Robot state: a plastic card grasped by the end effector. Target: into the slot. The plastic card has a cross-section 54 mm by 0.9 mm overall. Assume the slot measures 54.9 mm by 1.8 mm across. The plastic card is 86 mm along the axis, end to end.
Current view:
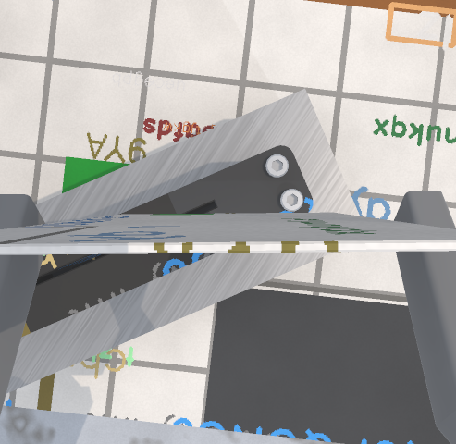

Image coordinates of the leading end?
(227, 215)

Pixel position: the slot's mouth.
(122, 243)

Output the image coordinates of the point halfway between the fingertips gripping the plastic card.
(219, 213)

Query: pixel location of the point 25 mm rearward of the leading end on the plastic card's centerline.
(224, 218)

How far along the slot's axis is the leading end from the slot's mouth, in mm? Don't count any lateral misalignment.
Can't tell exactly from nearly end-on: probably 0 to 15 mm. A side view would settle it.

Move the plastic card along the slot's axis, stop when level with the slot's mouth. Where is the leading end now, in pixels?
(228, 214)

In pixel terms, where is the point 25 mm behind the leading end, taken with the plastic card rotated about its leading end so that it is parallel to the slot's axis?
(224, 215)

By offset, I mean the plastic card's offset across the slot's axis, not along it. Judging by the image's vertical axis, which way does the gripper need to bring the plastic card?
Down

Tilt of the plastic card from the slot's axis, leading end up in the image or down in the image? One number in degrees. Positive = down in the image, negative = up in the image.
-2

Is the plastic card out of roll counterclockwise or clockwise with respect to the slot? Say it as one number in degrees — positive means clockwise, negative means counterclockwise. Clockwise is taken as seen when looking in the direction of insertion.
23
